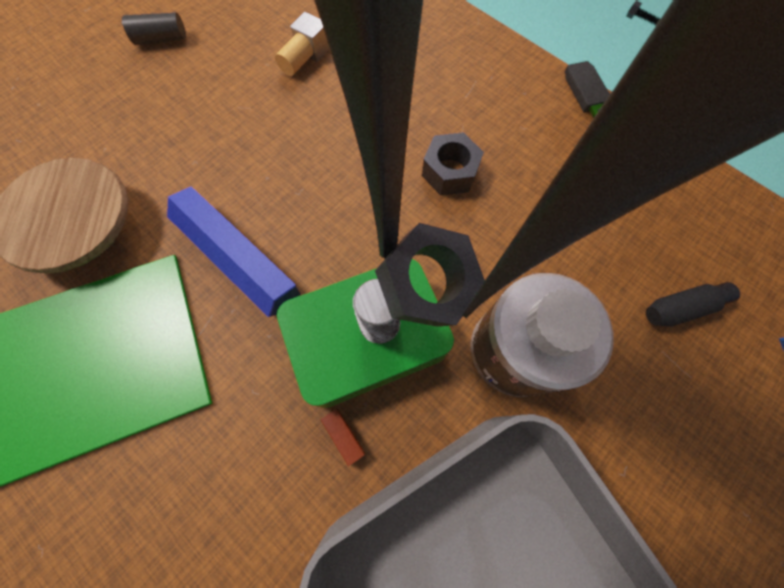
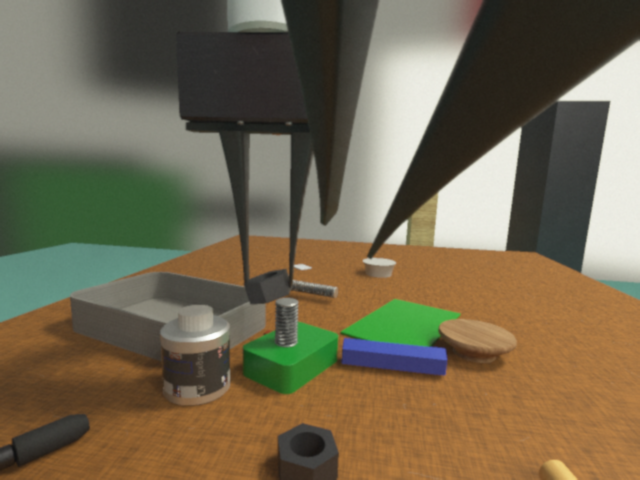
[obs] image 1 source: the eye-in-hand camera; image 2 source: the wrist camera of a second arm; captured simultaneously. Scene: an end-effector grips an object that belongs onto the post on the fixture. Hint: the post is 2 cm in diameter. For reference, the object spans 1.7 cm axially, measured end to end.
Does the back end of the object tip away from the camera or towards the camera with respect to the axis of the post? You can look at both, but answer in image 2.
Away
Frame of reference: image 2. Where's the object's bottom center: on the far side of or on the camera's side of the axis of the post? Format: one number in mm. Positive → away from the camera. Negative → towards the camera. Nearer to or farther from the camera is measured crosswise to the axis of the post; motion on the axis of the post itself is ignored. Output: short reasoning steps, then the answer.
Image 2: bottom at [271, 296], post at [286, 301]
Image 1: bottom at [421, 281], post at [377, 301]
Let g be the gap along the axis, d the offset away from image 2's camera, and s the offset to the right in image 2
s ≈ -12.3 mm
In image 2 it looks 4.0 mm out along the axis: 0.95 g + 0.32 d + 0.01 s = 4.0
In image 1 it looks 6.1 mm out along the axis: 0.31 g - 0.8 d + 0.52 s = 6.1
Solving: g = 8.5 mm, d = -12.3 mm
Answer: -12.3
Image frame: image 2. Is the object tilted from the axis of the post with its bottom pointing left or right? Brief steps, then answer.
Bottom at [271, 296]
10 mm back along its center line: [268, 284]
If it were straight, that would be at [272, 284]
The difference has a component of 3.9 px left
At about 1.26 px/mm, that's 3.9 / 1.26 = 3.1 mm
Its back end leans asin(3.1 / 10) = 18° that way, so its bottom points right
Answer: Right
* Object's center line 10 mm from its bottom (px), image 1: [430, 276]
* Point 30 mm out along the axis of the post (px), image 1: [375, 272]
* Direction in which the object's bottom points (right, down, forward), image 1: [-0.26, 0.12, 0.96]
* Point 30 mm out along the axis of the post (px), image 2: [287, 266]
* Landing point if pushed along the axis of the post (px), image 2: [271, 306]
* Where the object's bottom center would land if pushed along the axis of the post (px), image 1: [419, 288]
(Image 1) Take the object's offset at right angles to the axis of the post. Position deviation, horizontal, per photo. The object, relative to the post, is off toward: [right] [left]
Right
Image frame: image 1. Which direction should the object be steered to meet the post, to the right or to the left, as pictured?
It should be steered to the left.
